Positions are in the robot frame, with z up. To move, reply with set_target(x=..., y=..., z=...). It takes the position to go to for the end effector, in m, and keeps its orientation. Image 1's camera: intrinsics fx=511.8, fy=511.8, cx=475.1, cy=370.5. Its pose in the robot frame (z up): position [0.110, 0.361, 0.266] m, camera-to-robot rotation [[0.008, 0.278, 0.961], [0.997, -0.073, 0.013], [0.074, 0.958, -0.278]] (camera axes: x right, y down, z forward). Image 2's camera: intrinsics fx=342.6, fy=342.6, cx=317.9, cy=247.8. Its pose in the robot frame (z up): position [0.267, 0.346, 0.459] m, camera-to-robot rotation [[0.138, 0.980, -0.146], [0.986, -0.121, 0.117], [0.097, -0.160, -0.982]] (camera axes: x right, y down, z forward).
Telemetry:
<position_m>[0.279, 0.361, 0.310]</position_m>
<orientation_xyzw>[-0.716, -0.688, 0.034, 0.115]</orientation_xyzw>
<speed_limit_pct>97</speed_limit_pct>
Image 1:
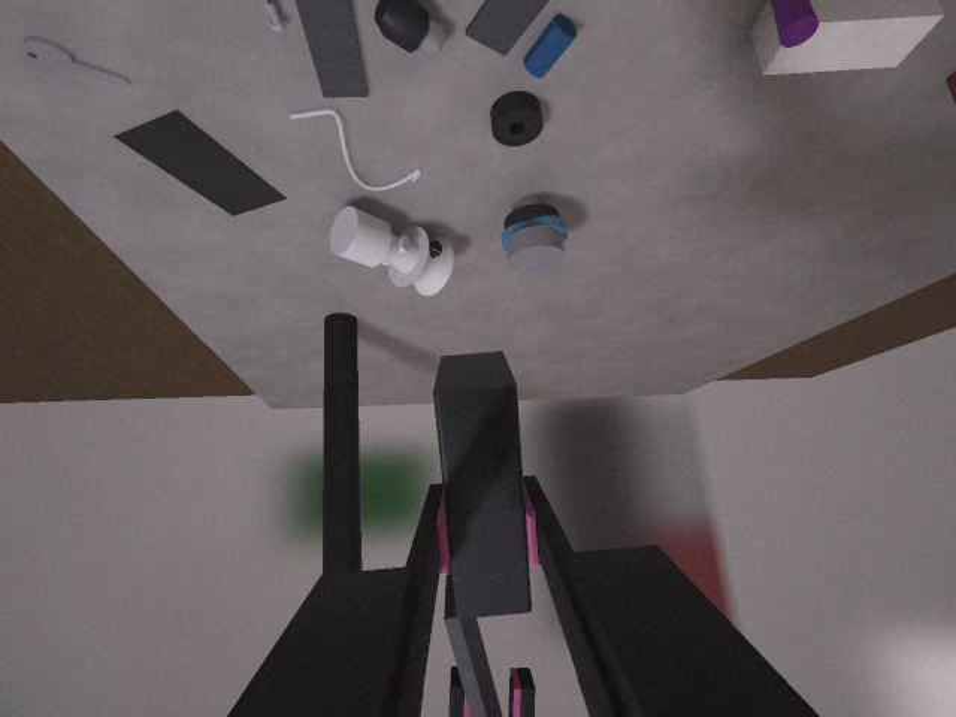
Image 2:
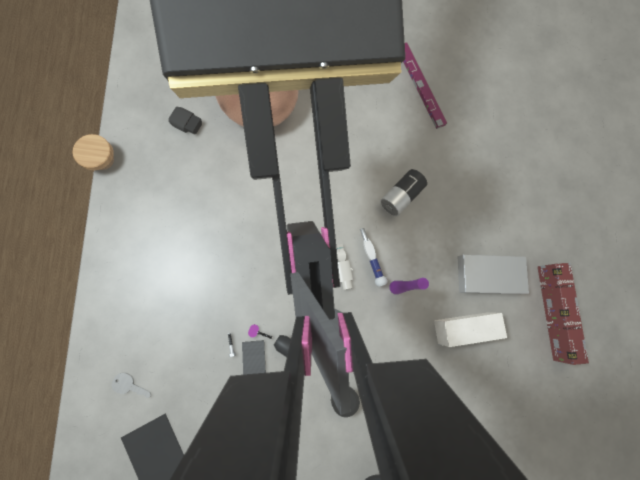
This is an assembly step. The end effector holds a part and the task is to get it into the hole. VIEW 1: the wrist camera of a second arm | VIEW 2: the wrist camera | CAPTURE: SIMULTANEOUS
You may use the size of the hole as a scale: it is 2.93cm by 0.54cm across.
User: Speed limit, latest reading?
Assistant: 97%
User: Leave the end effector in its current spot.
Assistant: set_target(x=0.279, y=0.361, z=0.310)
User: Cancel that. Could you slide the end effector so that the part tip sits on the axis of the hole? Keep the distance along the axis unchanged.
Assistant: set_target(x=0.278, y=0.372, z=0.310)
